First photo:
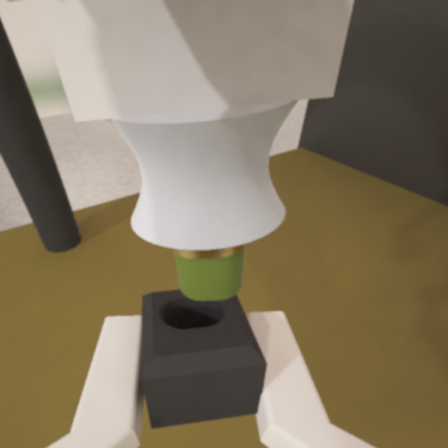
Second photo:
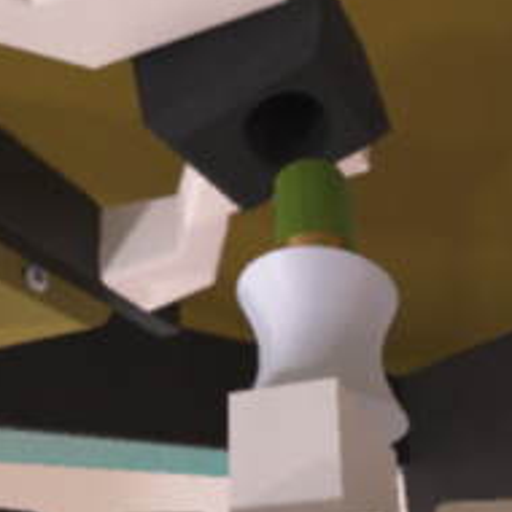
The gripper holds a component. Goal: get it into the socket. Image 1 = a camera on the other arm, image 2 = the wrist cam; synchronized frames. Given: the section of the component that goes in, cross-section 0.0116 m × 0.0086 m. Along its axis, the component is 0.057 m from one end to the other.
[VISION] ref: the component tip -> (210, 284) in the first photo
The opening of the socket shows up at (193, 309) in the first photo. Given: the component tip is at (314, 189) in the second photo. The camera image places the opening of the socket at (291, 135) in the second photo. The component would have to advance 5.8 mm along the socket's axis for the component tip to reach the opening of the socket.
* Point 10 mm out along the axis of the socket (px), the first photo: (191, 265)
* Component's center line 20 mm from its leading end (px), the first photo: (204, 181)
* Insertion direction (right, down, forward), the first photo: [0.04, 0.82, 0.57]
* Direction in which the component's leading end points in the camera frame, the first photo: [0.09, 0.70, 0.71]
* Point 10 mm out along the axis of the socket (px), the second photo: (311, 204)
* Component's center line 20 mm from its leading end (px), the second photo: (321, 340)
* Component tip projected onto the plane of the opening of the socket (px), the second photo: (303, 151)
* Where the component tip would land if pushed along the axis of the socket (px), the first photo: (210, 308)

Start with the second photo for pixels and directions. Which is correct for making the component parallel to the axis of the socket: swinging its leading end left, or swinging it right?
Left

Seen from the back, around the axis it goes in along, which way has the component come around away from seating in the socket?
Clockwise

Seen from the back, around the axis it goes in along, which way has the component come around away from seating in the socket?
Clockwise

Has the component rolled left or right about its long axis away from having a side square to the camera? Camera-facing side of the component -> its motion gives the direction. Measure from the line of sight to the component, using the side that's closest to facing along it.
Left

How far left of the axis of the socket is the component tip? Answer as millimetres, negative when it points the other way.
-1

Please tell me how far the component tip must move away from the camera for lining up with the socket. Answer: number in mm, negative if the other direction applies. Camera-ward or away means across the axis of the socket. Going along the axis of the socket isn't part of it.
-3

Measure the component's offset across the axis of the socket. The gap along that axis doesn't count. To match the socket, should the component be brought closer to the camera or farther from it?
Closer

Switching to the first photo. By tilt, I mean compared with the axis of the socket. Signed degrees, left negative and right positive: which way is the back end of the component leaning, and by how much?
-3°

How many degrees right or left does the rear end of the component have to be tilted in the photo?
3° right.
